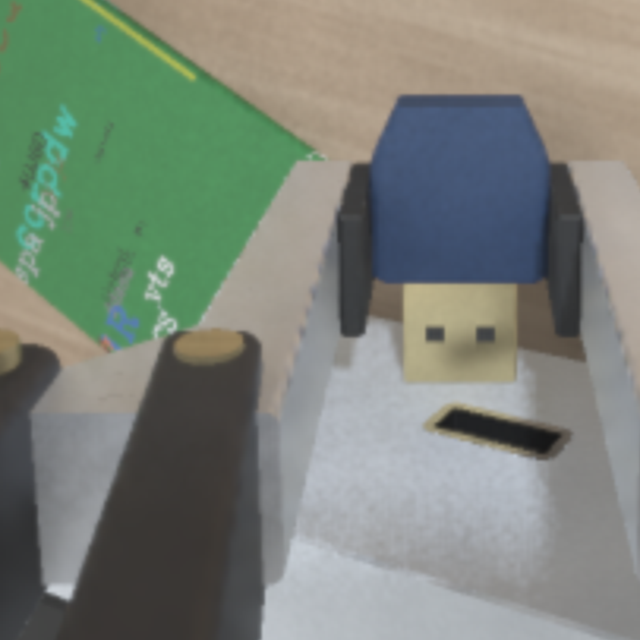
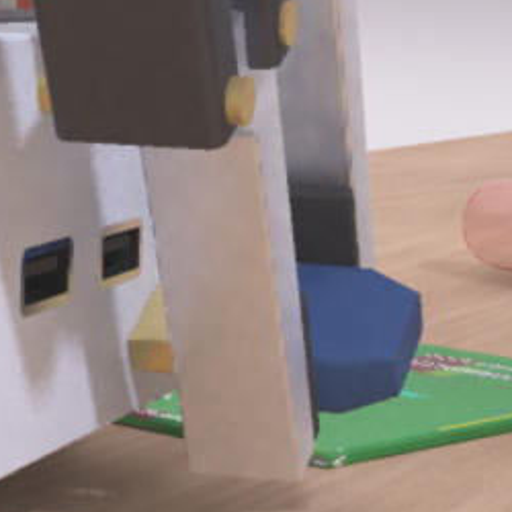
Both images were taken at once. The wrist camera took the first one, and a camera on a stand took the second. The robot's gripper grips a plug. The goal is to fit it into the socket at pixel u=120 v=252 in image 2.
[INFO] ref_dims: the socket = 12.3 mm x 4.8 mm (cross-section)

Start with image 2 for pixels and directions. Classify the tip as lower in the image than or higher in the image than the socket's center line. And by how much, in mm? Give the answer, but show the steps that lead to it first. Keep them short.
Tip at (145, 324), socket at (120, 252)
Gap along the axis ≈ 0.2 mm
Pushed straight in, it lands at (143, 324)
Its miss has a component of 69.3 px down in the image
Scale that way ≈ 9.03 px/mm
Offset = 69.3 / 9.03 = 7.7 mm
Final answer: lower, 7.7 mm
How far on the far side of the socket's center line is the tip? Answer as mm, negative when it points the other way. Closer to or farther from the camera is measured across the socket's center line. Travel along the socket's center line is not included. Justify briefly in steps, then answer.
Image 2: tip at (145, 324), socket at (120, 252)
Image 1: tip at (460, 374), socket at (497, 430)
Let g be the gap along the axis, d the offset away from image 2's camera, and s the offset downward in image 2
s ≈ 7.7 mm
In image 2 it looks 3.4 mm out along the axis: 0.95 g + 0.33 d = 3.4
In image 1 it looks -4.1 mm across the axis (right is positive): -0.83 d + 0.55 s = -4.1
Solving: g = 0.1 mm, d = 10.0 mm
Final answer: 10.0
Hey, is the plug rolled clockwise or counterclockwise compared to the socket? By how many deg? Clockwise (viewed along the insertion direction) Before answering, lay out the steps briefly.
Across its tip, its midline runs from (143, 307) to (147, 340)
Matched to the socket, that would run from (146, 304) to (144, 343)
So it's rolled about 27° counterclockwise
Final answer: counterclockwise, 27 degrees
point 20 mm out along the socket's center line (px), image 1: (499, 239)
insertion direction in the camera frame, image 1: [0.00, 0.98, 0.20]
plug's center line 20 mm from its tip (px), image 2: (316, 336)
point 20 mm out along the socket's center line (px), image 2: (297, 265)
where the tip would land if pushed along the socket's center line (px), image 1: (460, 376)
